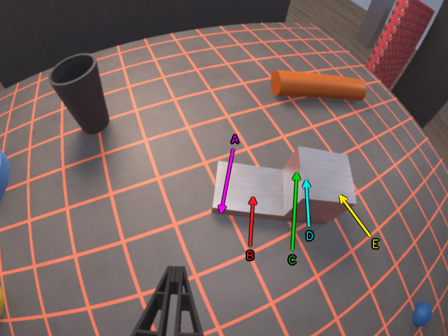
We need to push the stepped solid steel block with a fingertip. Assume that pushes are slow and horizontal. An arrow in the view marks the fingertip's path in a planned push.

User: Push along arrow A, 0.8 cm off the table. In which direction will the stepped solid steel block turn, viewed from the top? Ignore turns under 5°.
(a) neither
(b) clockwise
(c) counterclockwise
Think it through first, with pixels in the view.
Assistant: The push goes from [233, 149] to [221, 211].
In the view, it goes mostly down.
The center of mass is at [298, 189]. Projected to the push's height, it's at [292, 196].
The push's line passes left of the center of mass.
Pushing down, left of the center of mass, turns it counterclockwise.
Answer: c
